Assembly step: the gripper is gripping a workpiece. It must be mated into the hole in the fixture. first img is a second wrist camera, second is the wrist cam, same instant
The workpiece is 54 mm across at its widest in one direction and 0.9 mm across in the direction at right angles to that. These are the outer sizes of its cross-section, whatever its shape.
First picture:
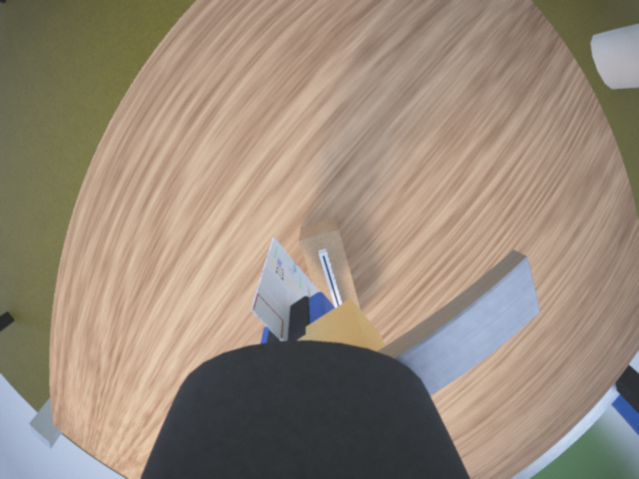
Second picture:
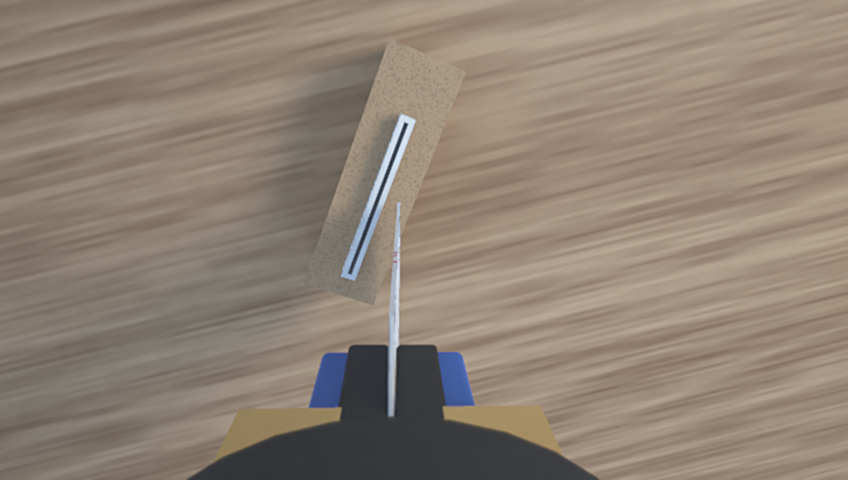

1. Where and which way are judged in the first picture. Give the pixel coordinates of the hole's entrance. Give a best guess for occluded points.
(334, 293)

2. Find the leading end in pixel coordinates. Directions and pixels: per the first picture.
(300, 270)

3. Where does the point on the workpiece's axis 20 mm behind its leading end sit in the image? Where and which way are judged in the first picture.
(301, 283)

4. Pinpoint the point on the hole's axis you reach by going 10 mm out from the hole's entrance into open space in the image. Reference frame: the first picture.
(335, 300)

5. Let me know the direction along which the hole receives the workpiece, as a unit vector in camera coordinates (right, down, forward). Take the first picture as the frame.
[-0.03, -0.30, 0.95]

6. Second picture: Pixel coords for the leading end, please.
(398, 279)

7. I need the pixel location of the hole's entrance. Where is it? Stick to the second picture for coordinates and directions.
(376, 201)

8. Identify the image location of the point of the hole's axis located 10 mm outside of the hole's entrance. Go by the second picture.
(376, 209)

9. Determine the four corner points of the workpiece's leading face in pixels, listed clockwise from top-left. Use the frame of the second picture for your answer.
(397, 206), (400, 206), (398, 345), (396, 345)

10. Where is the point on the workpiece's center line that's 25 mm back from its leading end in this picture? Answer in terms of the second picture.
(396, 309)

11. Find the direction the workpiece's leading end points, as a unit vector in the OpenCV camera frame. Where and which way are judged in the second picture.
[-0.03, -0.29, 0.96]

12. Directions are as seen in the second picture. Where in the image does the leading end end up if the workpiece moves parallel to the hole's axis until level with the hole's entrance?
(397, 276)

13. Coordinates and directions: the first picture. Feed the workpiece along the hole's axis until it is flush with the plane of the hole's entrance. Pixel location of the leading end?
(301, 269)

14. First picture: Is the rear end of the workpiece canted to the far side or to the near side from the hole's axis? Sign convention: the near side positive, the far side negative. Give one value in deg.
1

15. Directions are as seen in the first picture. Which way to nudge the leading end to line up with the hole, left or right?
right

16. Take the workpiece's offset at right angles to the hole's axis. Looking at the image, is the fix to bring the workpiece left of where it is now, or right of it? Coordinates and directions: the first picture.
The fix is to bring it right.

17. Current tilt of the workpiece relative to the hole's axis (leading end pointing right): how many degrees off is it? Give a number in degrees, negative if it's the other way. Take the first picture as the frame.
-3

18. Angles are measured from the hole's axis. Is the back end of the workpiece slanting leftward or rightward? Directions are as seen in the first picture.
It slants rightward.

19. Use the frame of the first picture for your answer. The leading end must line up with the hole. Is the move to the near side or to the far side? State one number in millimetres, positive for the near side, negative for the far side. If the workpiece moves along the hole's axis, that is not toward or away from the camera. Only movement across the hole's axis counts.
-18.4

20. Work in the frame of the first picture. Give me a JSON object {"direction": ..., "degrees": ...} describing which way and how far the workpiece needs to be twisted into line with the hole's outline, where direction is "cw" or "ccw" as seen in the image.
{"direction": "cw", "degrees": 20}

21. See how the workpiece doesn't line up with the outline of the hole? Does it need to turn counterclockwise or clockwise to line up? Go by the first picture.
clockwise
